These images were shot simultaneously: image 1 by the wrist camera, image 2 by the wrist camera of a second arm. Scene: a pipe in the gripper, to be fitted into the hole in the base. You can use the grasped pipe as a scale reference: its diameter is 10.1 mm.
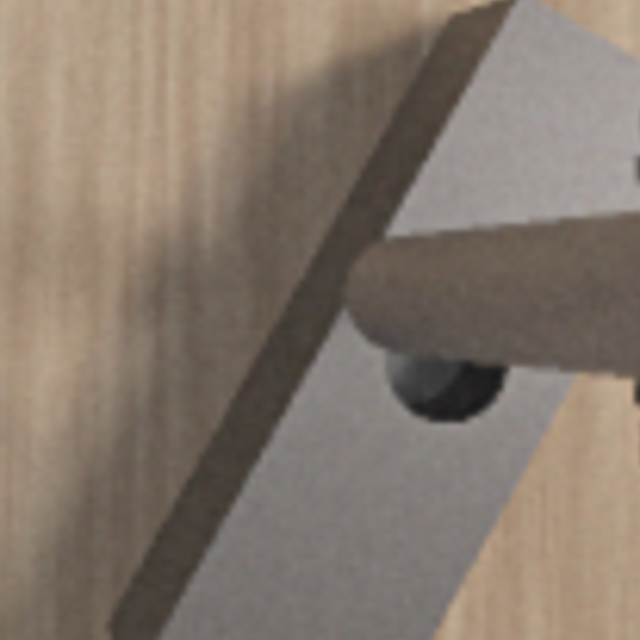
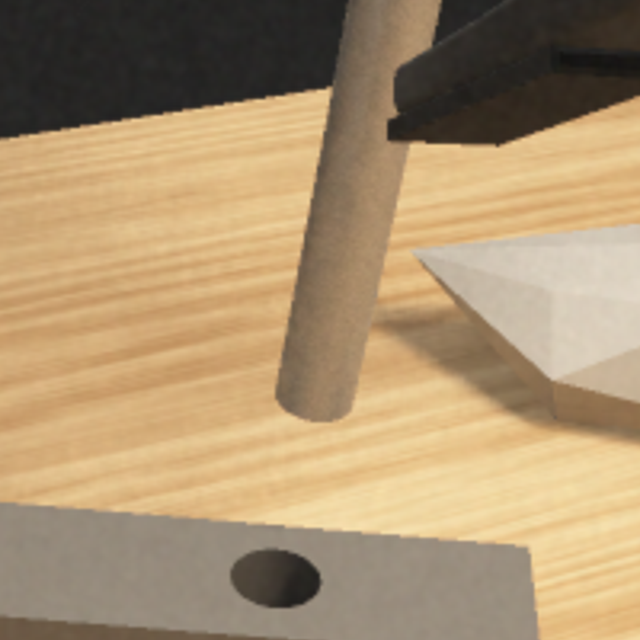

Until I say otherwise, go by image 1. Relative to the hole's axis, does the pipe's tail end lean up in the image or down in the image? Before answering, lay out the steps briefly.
Tip at (403, 294)
50 mm back along its center line: (546, 294)
If it were straight, that would be at (512, 325)
The difference has a component of 30.1 px up in the image
At about 14.67 px/mm, that's 30.1 / 14.67 = 2.1 mm
Its tail end leans asin(2.1 / 50) = 2° that way, so its tip points down in the image
Final answer: up

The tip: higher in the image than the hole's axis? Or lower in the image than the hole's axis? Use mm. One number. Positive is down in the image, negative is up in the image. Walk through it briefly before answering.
Tip at (403, 294), hole at (447, 361)
Gap along the axis ≈ 21.9 mm
Pushed straight in, it lands at (369, 284)
Its miss has a component of 77.4 px up in the image
Scale that way ≈ 10.68 px/mm
Offset = 77.4 / 10.68 = 7.2 mm
Final answer: -7.2

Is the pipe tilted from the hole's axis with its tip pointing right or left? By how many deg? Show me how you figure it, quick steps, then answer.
Tip at (403, 294)
50 mm back along its center line: (546, 294)
If it were straight, that would be at (512, 325)
The difference has a component of 34.2 px right
At about 14.4 px/mm, that's 34.2 / 14.4 = 2.4 mm
Its tail end leans asin(2.4 / 50) = 3° that way, so its tip points left
Final answer: 3 deg left

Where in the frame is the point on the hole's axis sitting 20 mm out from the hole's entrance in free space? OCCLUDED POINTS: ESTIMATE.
(485, 376)

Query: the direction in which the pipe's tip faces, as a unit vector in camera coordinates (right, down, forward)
[-0.26, 0.05, 0.96]

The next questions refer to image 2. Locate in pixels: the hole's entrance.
(275, 578)

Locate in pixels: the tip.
(314, 397)

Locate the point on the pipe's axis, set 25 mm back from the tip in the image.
(347, 233)

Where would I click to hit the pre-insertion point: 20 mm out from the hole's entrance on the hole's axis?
(290, 455)

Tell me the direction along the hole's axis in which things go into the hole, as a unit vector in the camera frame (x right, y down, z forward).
[-0.11, 0.79, 0.60]

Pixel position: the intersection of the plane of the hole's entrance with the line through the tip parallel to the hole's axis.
(297, 531)

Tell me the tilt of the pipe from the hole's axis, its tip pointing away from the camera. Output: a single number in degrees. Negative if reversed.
1
